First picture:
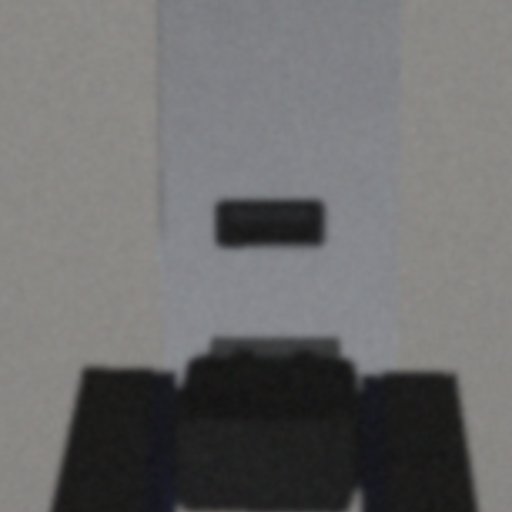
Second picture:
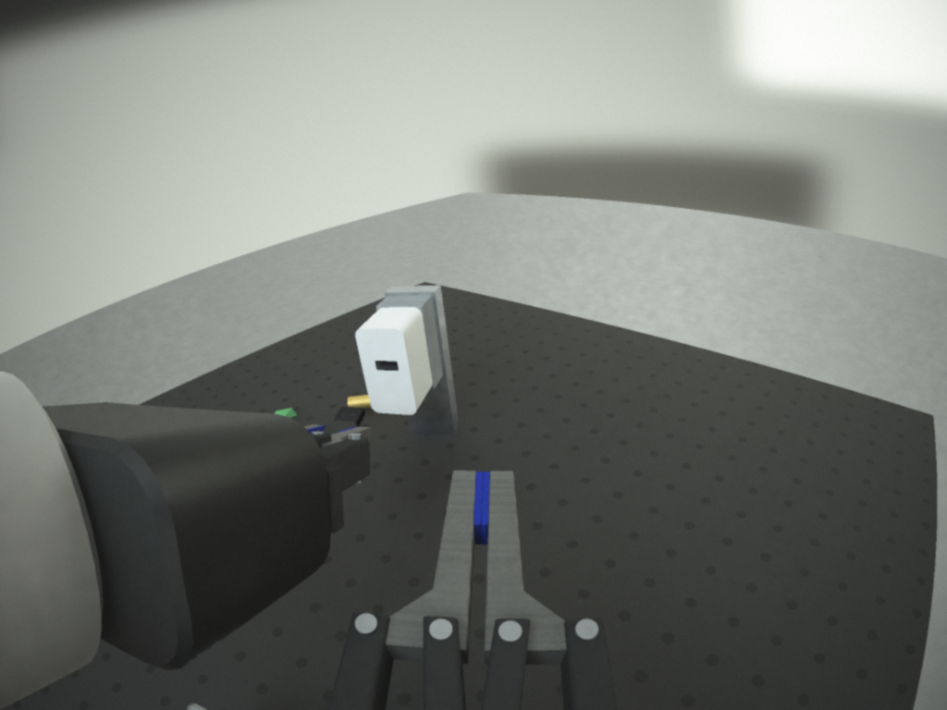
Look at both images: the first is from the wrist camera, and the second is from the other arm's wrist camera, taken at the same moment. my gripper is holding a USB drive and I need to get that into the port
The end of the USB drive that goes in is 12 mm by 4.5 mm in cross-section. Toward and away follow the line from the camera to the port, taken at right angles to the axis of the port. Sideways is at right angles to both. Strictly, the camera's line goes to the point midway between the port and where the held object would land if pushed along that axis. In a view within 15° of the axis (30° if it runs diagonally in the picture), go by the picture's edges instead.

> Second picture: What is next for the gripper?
Swing the USB drive's rear end 7° left and 2° to the near side, pivoting on its leading end. Shift the USB drive 0.9 mm left. Then guide it straight in.
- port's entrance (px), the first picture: [269, 223]
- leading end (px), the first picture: [275, 360]
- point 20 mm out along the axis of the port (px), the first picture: [274, 279]
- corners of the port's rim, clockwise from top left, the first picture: [218, 204], [320, 204], [320, 243], [218, 243]
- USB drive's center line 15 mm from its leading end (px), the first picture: [270, 409]
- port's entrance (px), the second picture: [386, 365]
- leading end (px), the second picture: [353, 410]
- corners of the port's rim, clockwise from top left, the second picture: [375, 361], [396, 362], [397, 369], [377, 369]
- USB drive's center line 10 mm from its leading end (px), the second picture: [345, 424]
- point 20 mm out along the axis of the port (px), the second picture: [372, 383]
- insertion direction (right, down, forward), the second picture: [0.24, -0.45, 0.86]
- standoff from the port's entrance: 44.1 mm
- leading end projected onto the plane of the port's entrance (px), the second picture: [388, 366]
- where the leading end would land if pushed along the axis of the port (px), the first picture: [264, 219]
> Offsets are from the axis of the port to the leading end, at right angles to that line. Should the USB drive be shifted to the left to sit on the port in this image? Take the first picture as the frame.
No
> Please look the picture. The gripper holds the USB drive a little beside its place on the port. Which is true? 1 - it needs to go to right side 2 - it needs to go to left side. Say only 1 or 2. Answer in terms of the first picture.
1
